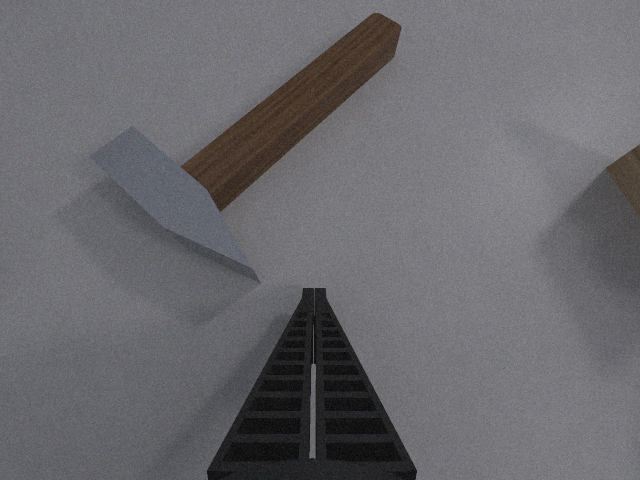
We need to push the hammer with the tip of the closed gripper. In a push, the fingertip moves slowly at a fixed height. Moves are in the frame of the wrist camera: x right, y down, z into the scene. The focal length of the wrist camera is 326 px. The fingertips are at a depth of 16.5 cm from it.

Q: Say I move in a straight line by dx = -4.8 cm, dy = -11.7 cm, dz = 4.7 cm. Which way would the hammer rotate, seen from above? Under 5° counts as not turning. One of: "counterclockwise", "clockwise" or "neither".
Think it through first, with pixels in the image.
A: The push goes from [314, 301] to [241, 107].
In the image, it goes mostly up.
The center of mass is at [188, 189]. Projected to the push's height, it's at [191, 194].
The push's line passes right of the center of mass.
Pushing up, right of the center of mass, turns it counterclockwise.
Answer: counterclockwise

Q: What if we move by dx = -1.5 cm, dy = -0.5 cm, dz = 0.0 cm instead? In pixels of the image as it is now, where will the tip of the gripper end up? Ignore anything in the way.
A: [285, 292]

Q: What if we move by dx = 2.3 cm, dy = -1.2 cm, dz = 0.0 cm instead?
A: [359, 278]

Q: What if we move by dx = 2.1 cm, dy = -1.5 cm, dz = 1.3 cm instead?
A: [352, 269]

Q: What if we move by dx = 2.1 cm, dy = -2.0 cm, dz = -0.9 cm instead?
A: [357, 262]
